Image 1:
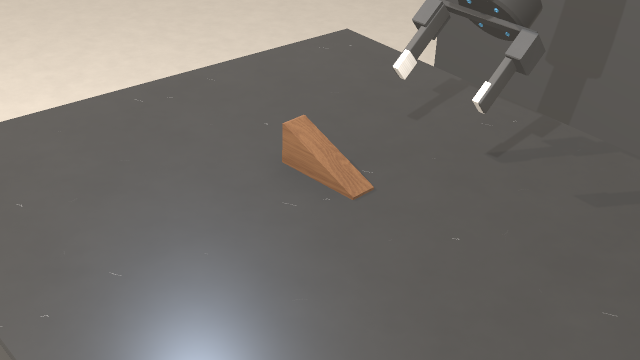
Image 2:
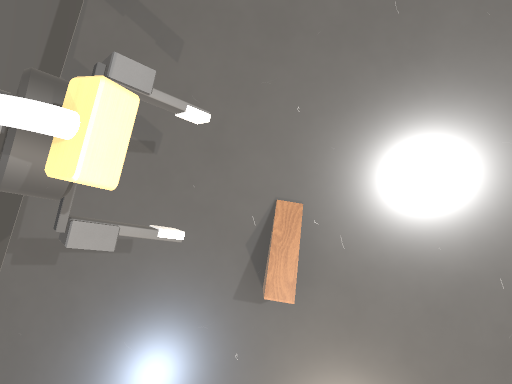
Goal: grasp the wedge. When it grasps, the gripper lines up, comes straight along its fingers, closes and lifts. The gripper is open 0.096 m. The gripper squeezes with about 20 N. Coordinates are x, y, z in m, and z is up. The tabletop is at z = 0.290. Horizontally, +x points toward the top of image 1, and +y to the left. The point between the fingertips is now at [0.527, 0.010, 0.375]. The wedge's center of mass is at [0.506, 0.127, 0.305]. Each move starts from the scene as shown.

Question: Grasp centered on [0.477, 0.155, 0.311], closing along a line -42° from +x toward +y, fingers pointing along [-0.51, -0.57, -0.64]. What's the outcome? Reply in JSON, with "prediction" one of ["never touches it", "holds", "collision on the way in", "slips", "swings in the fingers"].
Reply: {"prediction": "collision on the way in"}

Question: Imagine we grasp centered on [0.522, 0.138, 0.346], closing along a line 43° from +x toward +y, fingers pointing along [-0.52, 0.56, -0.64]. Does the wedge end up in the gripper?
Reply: No.

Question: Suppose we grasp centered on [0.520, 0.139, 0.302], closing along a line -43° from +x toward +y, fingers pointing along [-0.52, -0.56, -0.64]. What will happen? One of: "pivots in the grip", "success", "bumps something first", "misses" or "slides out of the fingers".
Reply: success

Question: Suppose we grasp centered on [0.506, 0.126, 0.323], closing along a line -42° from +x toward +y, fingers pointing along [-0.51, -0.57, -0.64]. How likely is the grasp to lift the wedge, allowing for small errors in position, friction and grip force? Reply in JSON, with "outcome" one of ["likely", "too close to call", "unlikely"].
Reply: {"outcome": "likely"}

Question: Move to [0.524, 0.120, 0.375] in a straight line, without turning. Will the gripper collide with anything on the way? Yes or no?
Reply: No

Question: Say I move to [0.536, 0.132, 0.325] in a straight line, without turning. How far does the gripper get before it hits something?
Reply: All the way

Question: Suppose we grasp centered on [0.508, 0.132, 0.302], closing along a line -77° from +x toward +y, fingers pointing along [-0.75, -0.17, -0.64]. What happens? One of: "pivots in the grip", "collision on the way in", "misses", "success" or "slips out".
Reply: success

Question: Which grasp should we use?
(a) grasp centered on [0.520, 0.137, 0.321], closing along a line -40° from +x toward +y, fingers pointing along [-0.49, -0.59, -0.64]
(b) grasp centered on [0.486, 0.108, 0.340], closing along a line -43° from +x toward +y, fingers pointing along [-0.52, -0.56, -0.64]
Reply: (a)

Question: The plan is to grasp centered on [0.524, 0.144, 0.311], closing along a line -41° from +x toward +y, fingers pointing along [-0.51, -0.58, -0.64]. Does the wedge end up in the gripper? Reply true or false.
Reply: true

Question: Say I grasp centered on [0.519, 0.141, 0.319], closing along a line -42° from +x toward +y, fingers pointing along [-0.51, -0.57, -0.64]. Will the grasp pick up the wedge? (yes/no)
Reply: yes

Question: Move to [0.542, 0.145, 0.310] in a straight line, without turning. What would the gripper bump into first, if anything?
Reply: The wedge

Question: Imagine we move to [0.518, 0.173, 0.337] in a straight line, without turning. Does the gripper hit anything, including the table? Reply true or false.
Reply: false
